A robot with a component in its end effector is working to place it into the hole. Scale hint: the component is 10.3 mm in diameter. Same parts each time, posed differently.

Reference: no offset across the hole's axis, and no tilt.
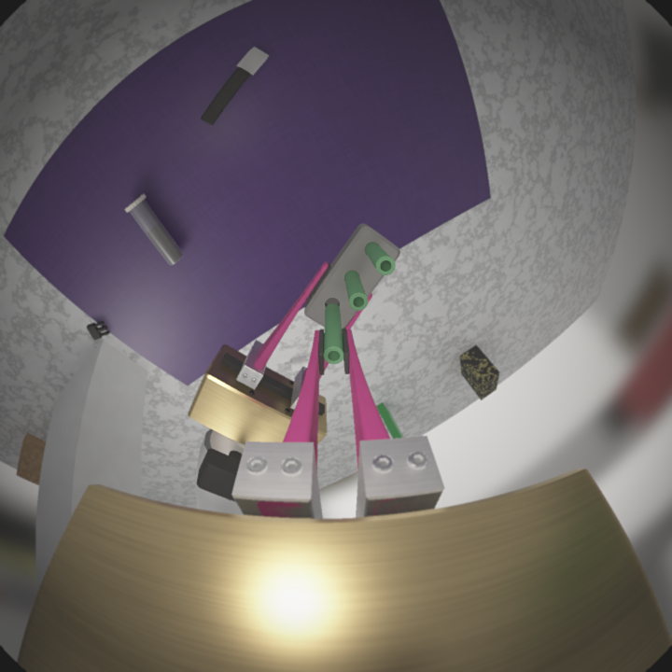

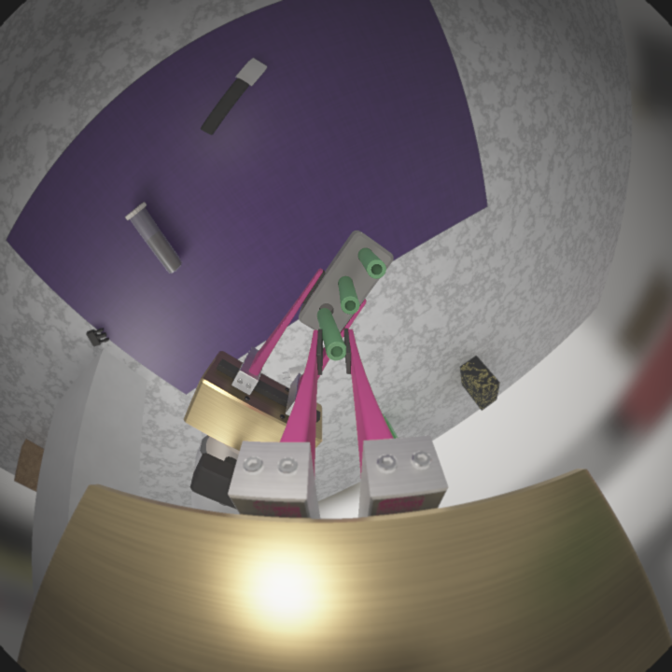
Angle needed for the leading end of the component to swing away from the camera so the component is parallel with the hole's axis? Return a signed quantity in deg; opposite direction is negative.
-3
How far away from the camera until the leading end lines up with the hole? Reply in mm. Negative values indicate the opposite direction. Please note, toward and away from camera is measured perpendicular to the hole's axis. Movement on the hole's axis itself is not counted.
0.6
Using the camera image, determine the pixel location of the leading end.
x=324, y=315
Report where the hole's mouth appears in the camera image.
x=326, y=310

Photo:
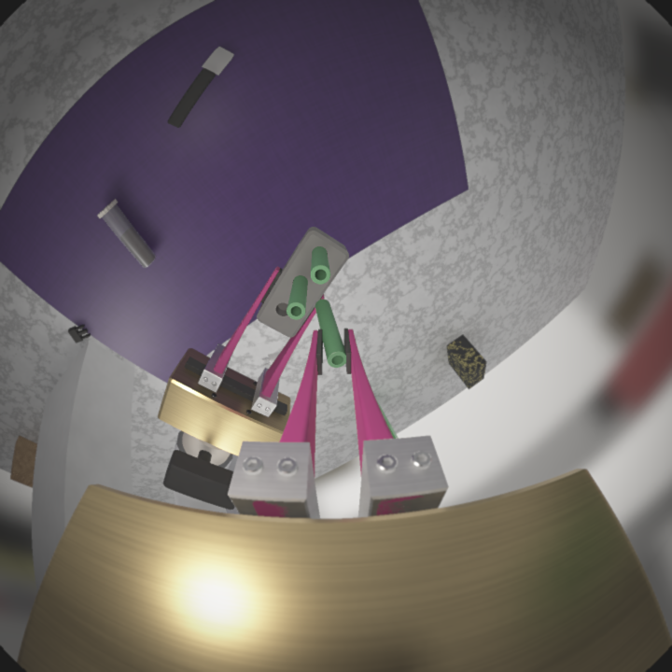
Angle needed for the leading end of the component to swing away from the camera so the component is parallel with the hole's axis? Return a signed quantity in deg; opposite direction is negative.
3
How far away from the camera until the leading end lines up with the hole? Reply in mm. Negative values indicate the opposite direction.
11.2
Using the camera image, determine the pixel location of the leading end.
x=322, y=305
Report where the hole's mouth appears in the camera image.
x=283, y=309

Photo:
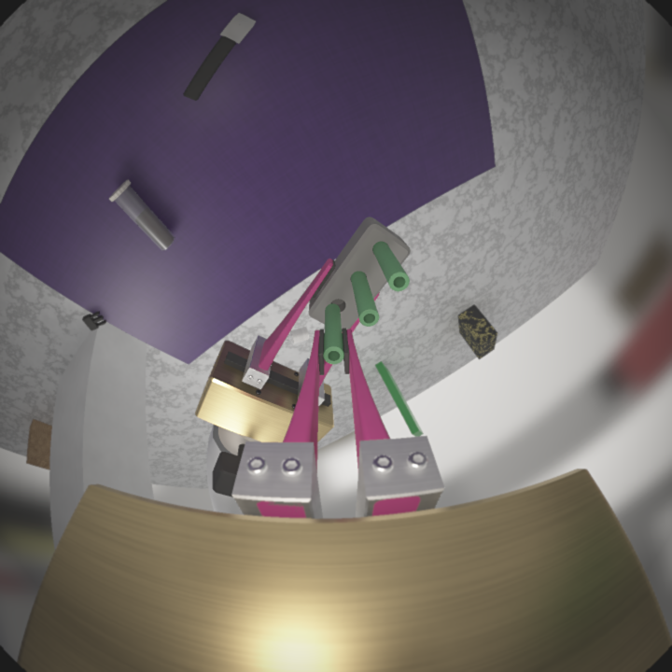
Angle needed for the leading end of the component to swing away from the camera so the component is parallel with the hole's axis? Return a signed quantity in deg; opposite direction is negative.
-9
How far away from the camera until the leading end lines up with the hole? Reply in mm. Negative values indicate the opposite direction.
-2.2
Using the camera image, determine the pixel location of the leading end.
x=332, y=310
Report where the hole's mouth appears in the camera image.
x=338, y=305

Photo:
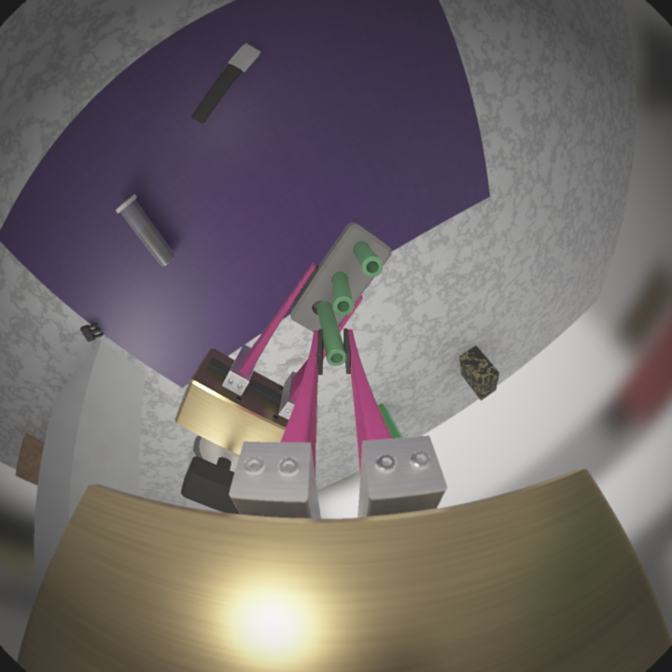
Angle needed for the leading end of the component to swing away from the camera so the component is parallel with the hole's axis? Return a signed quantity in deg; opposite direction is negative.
3
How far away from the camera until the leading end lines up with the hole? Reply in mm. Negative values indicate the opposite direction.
0.4
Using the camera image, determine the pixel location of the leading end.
x=324, y=308
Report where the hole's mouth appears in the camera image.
x=319, y=308

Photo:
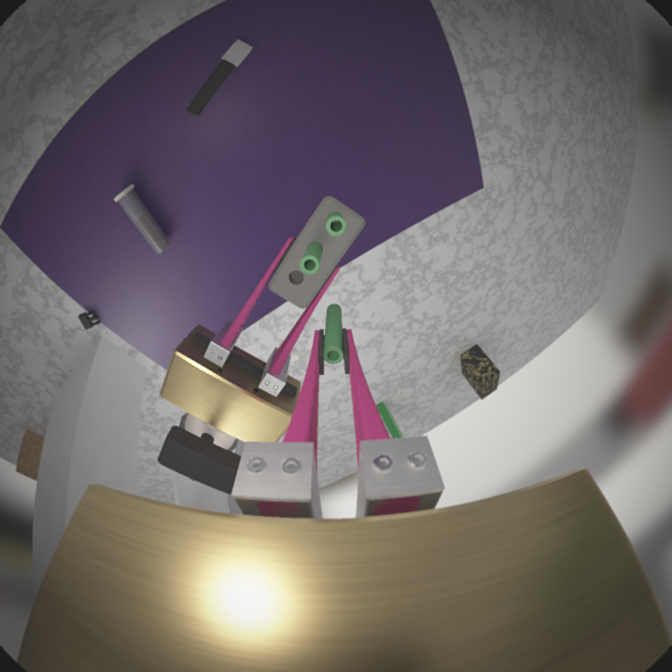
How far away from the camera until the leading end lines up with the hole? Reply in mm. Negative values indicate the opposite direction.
-14.9
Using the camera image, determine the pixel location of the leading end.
x=334, y=310
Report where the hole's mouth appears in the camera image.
x=296, y=277

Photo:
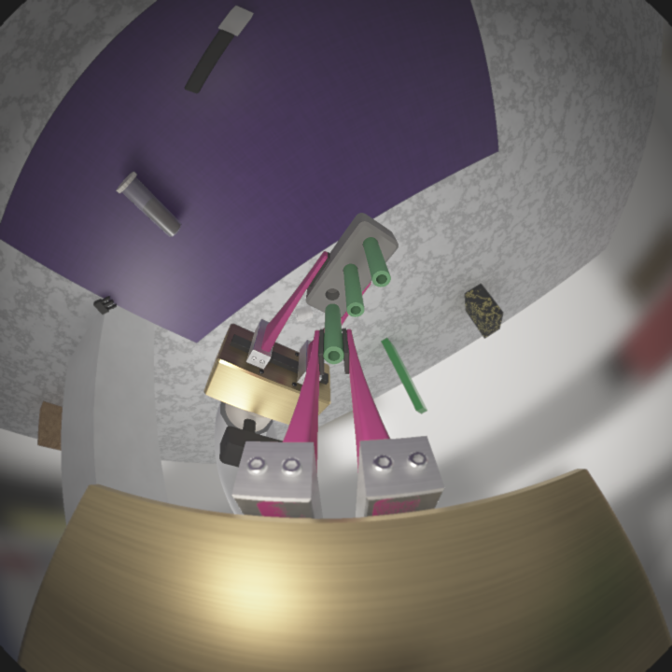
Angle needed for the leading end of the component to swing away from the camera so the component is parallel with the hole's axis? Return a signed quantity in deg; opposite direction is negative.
-14
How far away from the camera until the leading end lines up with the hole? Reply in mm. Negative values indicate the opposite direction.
1.7
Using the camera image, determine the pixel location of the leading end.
x=332, y=310
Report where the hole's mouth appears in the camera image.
x=332, y=294

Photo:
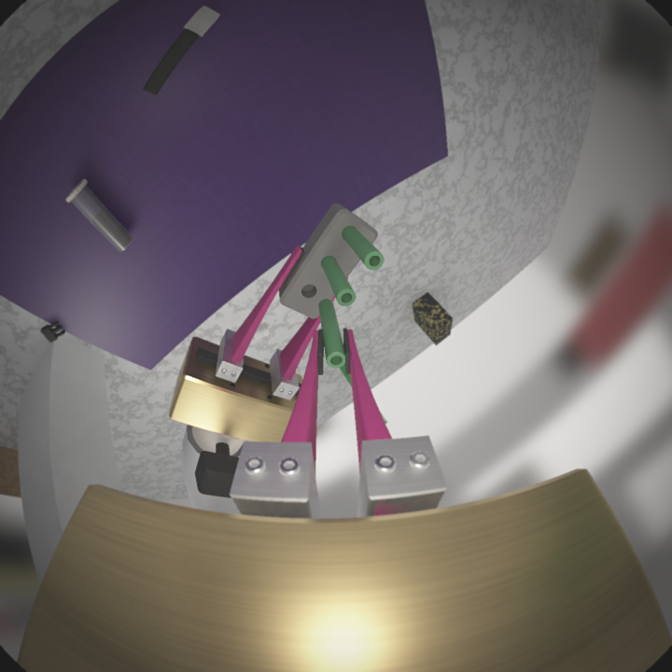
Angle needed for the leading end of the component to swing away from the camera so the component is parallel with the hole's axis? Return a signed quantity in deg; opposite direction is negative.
-5
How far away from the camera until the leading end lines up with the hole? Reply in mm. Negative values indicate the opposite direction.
-8.3
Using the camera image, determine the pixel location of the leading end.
x=326, y=305
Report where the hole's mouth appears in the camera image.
x=309, y=291
